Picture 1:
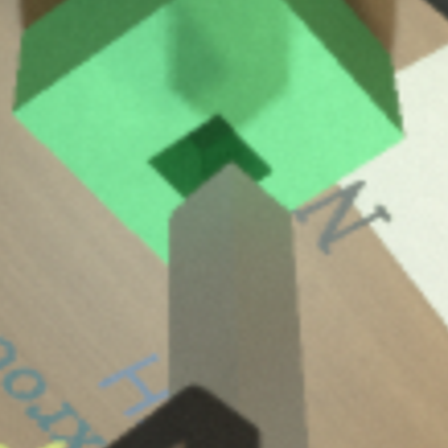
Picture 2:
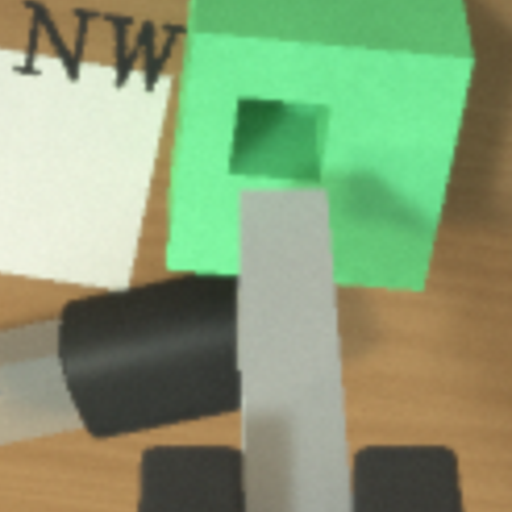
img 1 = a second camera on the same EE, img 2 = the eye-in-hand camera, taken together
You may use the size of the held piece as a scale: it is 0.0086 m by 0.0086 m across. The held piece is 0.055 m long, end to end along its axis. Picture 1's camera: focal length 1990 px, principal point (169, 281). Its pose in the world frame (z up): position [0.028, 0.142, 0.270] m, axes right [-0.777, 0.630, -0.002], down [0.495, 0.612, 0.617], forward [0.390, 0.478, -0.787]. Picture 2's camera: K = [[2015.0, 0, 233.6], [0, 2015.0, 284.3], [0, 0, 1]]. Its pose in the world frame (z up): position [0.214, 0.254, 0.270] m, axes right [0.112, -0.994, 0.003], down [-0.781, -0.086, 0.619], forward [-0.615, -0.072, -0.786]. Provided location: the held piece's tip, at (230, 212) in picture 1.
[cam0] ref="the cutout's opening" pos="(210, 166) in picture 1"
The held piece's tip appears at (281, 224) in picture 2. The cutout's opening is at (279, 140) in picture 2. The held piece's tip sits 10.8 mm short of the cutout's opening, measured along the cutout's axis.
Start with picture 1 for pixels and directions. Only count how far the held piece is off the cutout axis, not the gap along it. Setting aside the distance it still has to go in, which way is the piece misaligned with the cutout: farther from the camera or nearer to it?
Nearer
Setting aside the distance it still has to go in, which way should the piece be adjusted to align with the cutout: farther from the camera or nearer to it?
Farther
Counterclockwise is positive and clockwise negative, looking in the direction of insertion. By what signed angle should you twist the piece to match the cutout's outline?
-6°
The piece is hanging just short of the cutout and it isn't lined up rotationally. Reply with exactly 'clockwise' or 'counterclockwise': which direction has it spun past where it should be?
counterclockwise
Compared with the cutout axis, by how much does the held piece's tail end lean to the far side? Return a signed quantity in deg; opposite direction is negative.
0
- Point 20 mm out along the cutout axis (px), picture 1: (213, 284)
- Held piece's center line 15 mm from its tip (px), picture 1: (233, 306)
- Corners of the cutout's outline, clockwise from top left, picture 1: (146, 160), (218, 112), (274, 172), (203, 218)
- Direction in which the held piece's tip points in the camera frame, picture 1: [0.01, -0.61, 0.79]
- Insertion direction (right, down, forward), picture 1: [0.00, -0.62, 0.79]
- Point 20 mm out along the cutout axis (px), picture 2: (283, 259)
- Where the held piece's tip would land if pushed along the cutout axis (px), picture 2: (279, 161)
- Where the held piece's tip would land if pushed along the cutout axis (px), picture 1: (228, 150)
